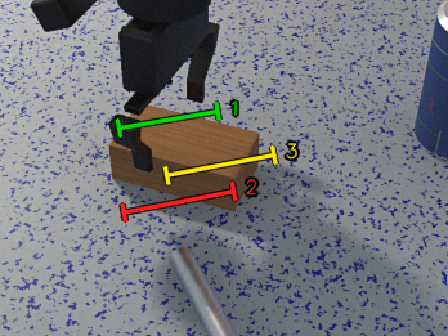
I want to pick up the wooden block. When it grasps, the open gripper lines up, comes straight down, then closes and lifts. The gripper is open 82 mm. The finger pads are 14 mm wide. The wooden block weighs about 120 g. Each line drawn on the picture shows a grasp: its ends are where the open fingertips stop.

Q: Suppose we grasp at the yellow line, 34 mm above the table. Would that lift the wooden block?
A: No.
